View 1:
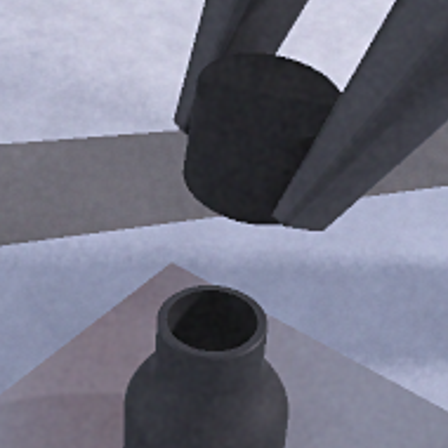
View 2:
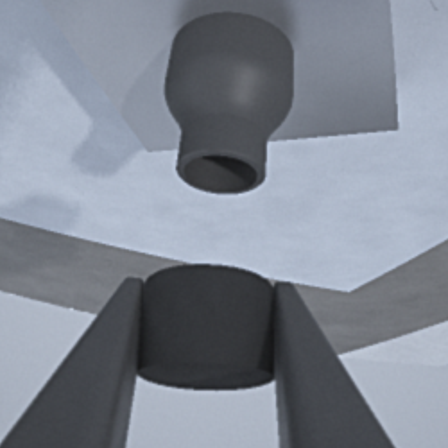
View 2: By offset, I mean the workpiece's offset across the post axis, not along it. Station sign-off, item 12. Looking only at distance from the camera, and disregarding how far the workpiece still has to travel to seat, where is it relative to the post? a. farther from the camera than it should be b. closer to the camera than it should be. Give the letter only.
b
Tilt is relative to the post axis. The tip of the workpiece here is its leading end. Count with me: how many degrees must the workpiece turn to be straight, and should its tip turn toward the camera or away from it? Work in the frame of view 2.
4 degrees, toward the camera.
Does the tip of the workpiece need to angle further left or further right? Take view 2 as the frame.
Further right
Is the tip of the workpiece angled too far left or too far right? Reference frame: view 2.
Too far left
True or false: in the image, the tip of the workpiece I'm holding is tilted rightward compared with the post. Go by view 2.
False
